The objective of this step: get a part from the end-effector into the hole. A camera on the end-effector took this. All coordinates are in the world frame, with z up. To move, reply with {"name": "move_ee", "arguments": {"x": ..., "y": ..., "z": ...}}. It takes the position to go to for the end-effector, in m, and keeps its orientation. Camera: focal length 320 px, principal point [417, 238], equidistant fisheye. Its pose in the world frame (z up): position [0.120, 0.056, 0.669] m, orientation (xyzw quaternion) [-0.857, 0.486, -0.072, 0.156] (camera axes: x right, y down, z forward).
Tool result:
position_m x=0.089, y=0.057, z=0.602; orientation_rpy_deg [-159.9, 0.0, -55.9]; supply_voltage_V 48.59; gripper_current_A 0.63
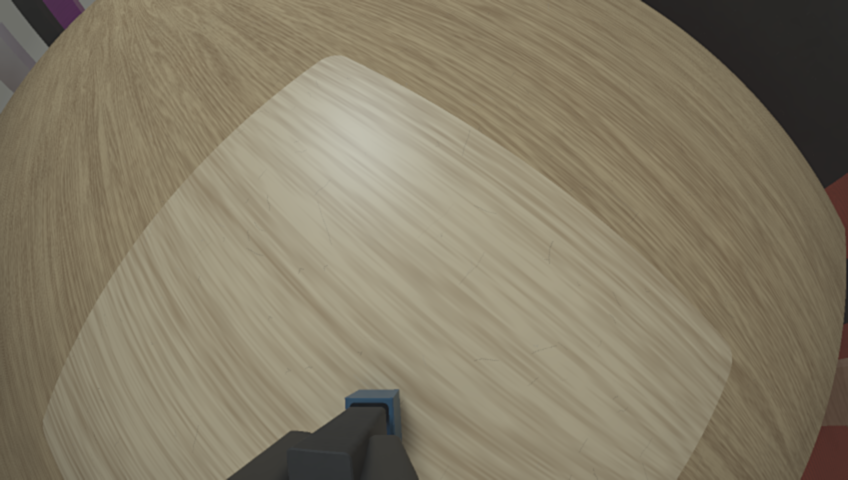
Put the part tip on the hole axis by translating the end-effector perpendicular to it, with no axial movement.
{"name": "move_ee", "arguments": {"x": 0.089, "y": 0.057, "z": 0.602}}
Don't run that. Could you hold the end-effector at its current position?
{"name": "move_ee", "arguments": {"x": 0.089, "y": 0.057, "z": 0.602}}
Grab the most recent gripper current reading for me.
0.63 A
